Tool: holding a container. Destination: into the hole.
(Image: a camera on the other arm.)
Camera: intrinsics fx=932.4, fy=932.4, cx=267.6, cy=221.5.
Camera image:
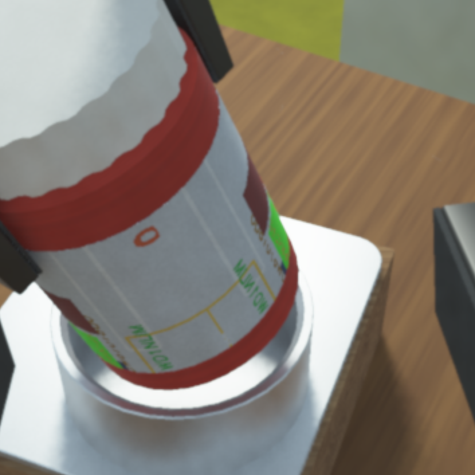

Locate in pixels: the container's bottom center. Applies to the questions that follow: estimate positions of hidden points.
(197, 297)
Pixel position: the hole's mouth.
(182, 307)
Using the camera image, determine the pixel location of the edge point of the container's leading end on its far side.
(190, 225)
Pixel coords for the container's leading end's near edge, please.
(204, 382)
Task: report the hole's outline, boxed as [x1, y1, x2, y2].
[67, 226, 297, 403]
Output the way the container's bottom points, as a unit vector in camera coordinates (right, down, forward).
[0.32, 0.62, 0.71]
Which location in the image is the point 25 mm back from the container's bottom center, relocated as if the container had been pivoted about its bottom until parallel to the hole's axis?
(192, 220)
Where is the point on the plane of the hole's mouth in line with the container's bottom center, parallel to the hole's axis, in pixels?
(198, 320)
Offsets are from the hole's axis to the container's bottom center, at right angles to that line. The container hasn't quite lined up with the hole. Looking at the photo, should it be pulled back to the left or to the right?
It should be pulled back to the left.
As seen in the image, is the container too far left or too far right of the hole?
Too far right
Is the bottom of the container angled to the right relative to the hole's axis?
Yes
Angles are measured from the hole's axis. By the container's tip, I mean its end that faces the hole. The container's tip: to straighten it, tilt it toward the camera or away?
Toward, by 2.2°.
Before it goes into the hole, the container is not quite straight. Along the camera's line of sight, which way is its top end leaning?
Toward the camera
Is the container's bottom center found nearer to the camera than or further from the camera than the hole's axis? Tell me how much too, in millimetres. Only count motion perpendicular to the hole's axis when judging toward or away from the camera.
5 mm nearer
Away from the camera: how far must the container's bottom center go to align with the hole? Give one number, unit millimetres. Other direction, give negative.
5
